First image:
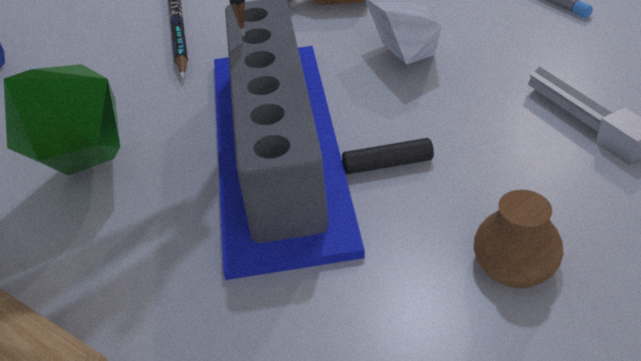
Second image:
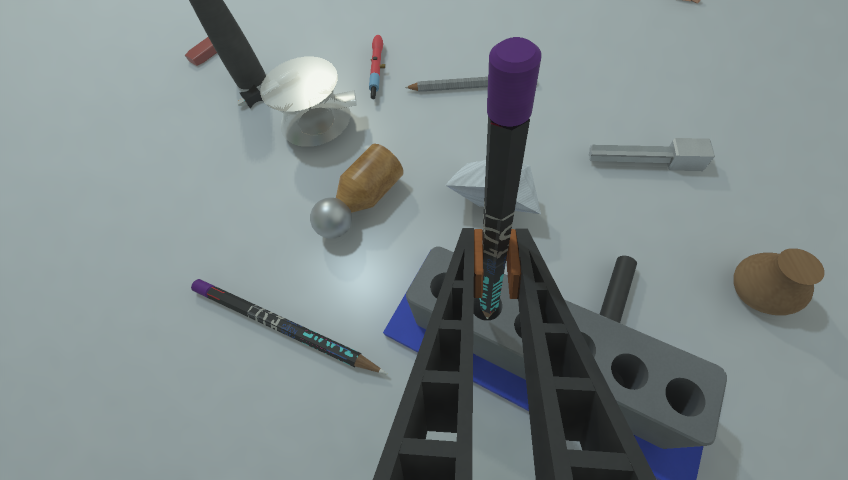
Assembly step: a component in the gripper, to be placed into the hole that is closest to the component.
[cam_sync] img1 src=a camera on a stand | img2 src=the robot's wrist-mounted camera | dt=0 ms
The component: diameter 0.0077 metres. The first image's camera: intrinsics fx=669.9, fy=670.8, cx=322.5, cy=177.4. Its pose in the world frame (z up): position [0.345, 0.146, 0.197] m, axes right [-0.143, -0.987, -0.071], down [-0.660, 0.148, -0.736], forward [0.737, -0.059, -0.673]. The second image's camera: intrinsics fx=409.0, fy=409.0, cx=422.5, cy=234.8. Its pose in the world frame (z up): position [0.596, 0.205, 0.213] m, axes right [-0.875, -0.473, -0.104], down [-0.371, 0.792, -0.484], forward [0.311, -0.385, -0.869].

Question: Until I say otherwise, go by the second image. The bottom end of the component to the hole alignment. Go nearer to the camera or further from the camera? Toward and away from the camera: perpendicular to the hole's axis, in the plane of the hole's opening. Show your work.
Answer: The second image: lower end at (487, 317), hole at (486, 305)
The first image: lower end at (243, 35), hole at (256, 36)
Let g be the gap along the axis, d the offset away from the second image's camera, and s the offset to the right in the second image
s ≈ 0.8 mm
In the second image it looks -5.2 mm out along the axis: 0.33 g + 0.94 d - 0.01 s = -5.2
In the first image it looks 0.9 mm out along the axis: 0.87 g + 0.16 d - 0.47 s = 0.9
Solving: g = 2.7 mm, d = -6.5 mm
Answer: Further
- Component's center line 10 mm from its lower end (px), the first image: (239, 15)
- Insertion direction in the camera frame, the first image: [0.07, 0.74, 0.67]
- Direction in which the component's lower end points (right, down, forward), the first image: [0.07, 0.74, 0.67]
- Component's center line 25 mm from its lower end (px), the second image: (489, 296)
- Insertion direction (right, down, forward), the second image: [0.10, 0.48, 0.87]
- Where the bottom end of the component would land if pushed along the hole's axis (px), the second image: (487, 319)
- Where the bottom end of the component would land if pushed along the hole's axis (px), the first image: (244, 40)
